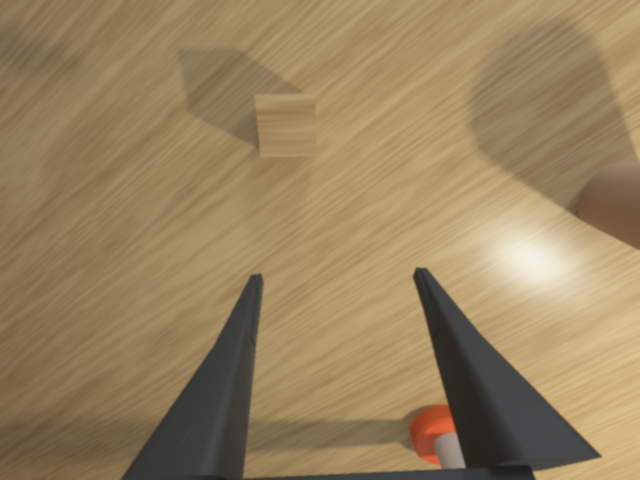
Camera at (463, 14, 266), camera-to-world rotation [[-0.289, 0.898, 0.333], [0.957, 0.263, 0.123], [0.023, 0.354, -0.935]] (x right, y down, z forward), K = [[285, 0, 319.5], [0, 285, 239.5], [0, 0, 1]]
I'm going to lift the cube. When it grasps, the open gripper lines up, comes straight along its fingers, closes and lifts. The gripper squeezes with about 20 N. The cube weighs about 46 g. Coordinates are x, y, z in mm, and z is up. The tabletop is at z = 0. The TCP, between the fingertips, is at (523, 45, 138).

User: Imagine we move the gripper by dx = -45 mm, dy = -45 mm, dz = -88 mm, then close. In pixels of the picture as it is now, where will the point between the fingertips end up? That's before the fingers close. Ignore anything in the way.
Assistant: (287, 148)

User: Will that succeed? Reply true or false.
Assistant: false

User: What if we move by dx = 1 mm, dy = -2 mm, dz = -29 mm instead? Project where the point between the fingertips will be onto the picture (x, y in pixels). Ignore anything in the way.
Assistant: (331, 252)

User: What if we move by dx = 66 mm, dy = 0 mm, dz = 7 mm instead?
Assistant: (302, 382)

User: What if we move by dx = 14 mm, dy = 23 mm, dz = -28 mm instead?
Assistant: (363, 282)

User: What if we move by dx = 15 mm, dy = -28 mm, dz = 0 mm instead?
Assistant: (277, 286)
